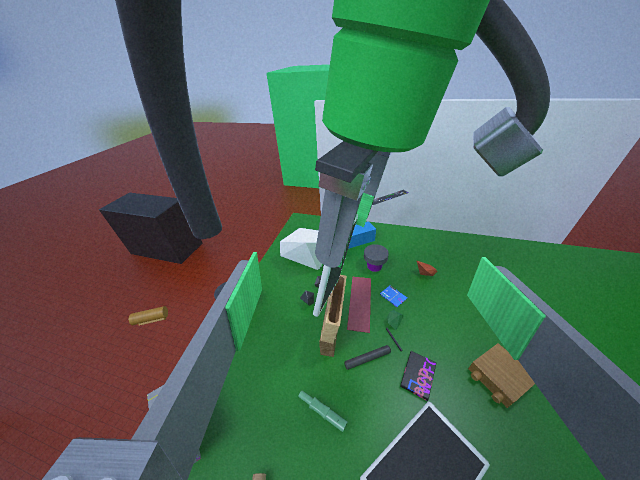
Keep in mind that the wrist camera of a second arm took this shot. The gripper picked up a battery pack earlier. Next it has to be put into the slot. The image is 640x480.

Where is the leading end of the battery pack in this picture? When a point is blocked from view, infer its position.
[326, 295]
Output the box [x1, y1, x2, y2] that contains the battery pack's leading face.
[314, 278, 337, 316]
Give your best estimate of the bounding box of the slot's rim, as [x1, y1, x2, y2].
[328, 275, 344, 322]
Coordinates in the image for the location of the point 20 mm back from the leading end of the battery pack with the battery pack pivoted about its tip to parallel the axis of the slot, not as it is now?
[329, 284]
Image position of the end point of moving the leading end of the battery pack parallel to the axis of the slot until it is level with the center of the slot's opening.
[326, 296]
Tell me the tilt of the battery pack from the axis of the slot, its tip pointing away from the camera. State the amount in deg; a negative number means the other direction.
+0.5
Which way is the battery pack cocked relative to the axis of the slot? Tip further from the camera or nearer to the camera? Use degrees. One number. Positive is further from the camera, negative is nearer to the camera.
+0.5
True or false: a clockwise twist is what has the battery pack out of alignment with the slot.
True
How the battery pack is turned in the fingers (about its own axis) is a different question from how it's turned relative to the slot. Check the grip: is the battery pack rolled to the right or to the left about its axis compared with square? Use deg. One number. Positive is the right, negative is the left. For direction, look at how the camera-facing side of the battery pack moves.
0.0
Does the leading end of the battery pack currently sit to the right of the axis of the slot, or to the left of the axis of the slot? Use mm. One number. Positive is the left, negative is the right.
+12
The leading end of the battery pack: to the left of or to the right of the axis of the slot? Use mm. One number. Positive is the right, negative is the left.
-12
